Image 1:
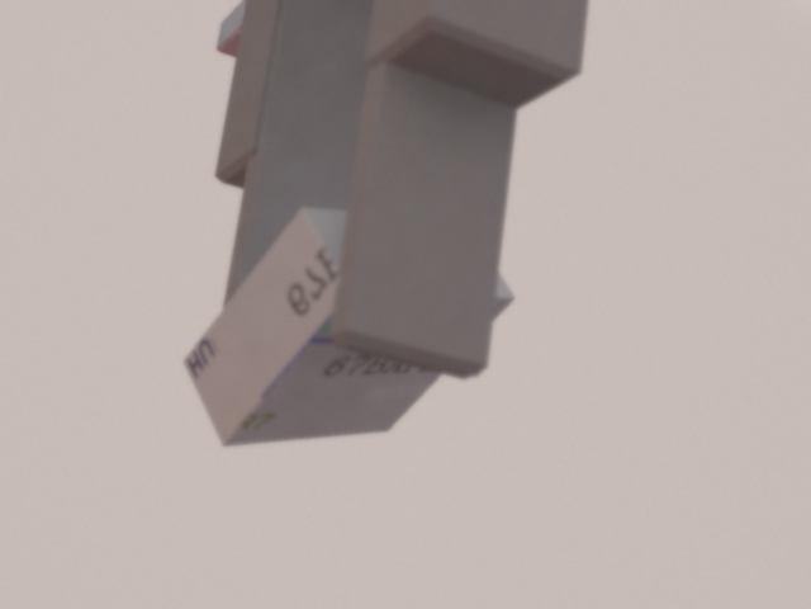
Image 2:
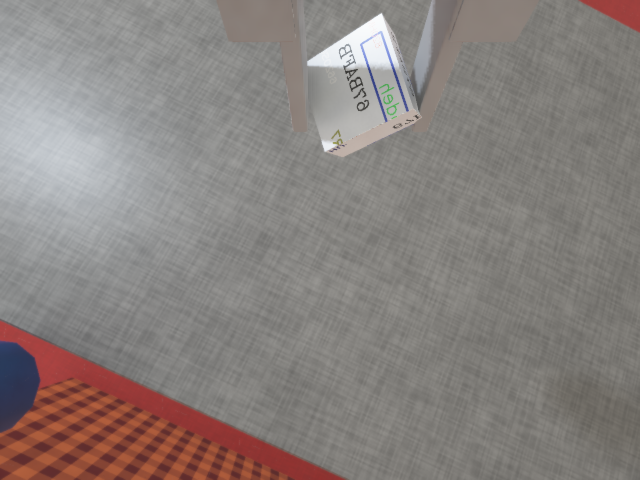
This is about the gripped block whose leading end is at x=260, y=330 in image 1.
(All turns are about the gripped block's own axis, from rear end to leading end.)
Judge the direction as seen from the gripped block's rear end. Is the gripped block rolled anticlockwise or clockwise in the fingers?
clockwise
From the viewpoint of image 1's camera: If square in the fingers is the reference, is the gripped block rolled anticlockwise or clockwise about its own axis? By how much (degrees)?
28.3° anticlockwise
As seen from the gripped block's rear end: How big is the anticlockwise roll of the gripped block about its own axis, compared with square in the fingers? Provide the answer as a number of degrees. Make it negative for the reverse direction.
-28.3
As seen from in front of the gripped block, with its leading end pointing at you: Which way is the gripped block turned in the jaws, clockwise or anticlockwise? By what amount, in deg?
28.3° anticlockwise
